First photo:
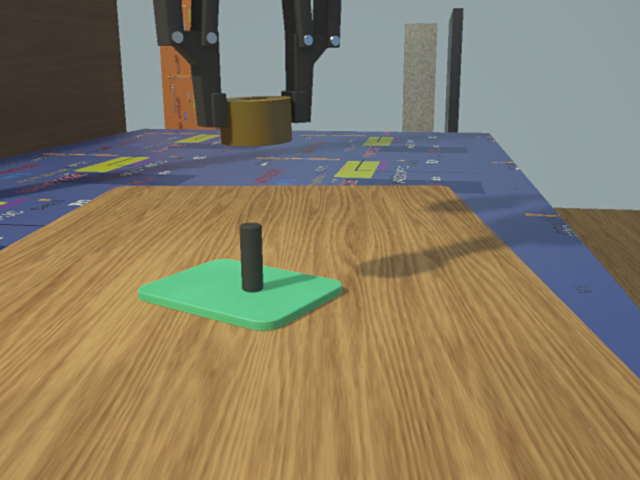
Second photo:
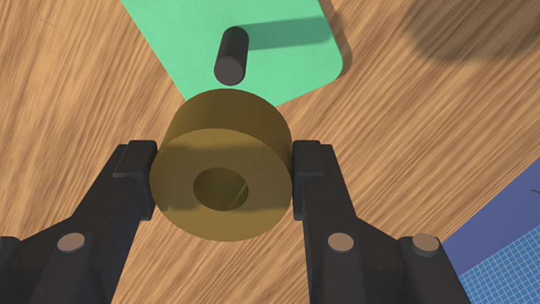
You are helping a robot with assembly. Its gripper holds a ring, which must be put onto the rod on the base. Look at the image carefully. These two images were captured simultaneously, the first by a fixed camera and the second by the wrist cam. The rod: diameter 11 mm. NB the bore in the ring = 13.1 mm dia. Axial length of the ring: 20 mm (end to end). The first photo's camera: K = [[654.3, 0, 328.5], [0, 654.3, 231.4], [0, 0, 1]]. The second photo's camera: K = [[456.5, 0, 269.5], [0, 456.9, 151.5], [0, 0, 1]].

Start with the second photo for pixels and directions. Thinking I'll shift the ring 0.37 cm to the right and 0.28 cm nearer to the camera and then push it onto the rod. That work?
No. That move goes the wrong way. Tilt the ring's back end 2.1° to the right, pivoting on its leading end. Shift the ring 0.37 cm to the left and 0.28 cm nearer to the camera. Then guide it straight on.
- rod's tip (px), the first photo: (250, 224)
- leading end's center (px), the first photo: (257, 141)
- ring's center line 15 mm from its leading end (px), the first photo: (255, 109)
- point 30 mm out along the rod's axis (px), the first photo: (248, 163)
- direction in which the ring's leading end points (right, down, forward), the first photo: [0.03, 0.96, 0.27]
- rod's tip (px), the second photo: (229, 72)
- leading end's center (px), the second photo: (230, 144)
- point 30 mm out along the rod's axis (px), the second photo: (221, 113)
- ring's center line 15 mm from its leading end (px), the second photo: (223, 177)
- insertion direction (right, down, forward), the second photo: [0.00, -0.54, 0.84]
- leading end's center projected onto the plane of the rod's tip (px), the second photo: (238, 81)
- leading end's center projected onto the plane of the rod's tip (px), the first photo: (259, 225)
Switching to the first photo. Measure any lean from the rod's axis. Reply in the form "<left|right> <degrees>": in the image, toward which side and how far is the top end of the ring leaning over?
left 1.8
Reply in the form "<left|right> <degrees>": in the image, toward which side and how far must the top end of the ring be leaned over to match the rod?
right 1.8
